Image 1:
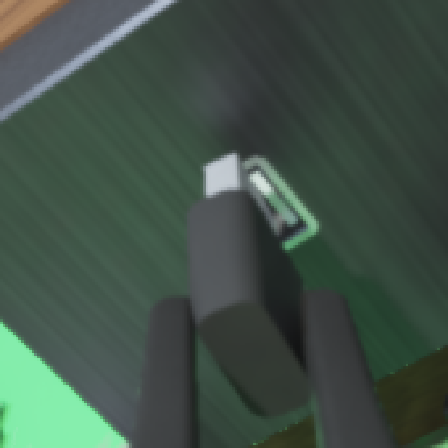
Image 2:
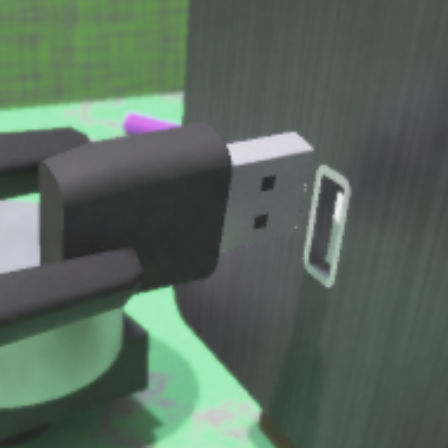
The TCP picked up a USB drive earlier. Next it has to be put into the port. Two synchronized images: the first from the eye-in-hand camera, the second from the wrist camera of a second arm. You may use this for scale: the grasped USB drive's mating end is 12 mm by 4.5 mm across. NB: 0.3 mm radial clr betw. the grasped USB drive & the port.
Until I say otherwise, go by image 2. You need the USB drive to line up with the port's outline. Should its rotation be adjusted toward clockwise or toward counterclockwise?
It should be adjusted toward counterclockwise.
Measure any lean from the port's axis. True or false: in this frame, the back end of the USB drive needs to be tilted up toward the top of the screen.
True
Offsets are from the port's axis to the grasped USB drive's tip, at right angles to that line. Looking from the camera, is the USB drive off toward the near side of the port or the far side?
Near side
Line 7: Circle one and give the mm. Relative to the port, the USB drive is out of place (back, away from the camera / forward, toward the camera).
Forward, toward the camera, 3 mm
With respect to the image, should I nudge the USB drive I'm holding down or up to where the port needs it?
down
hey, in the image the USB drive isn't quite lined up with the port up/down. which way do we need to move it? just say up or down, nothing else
down
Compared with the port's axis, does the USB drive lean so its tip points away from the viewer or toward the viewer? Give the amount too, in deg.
Toward, 0.2°
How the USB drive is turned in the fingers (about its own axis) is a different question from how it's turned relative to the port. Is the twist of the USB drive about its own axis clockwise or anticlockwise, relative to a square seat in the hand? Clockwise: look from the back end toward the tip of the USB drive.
Anticlockwise
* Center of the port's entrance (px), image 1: [268, 205]
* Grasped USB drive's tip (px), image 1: [240, 194]
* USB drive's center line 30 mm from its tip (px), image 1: [255, 350]
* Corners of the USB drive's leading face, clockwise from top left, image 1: [203, 166], [236, 151], [276, 221], [245, 235]
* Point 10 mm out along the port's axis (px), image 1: [272, 248]
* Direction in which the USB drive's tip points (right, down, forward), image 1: [0.00, -0.58, 0.81]
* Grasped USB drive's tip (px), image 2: [295, 184]
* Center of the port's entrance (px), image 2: [325, 227]
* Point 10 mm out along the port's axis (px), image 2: [257, 239]
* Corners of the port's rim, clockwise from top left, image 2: [322, 172], [345, 188], [329, 280], [308, 262]
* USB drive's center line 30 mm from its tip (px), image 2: [66, 232]
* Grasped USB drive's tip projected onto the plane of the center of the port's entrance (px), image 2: [333, 178]
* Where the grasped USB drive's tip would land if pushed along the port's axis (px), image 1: [239, 172]
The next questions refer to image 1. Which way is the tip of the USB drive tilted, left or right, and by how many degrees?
Left, 1.6 degrees
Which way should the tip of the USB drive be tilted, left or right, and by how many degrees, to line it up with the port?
Right, 1.6 degrees
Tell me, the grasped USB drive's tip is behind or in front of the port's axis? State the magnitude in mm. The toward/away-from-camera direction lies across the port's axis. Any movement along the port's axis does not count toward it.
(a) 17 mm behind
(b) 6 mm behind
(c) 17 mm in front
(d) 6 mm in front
d
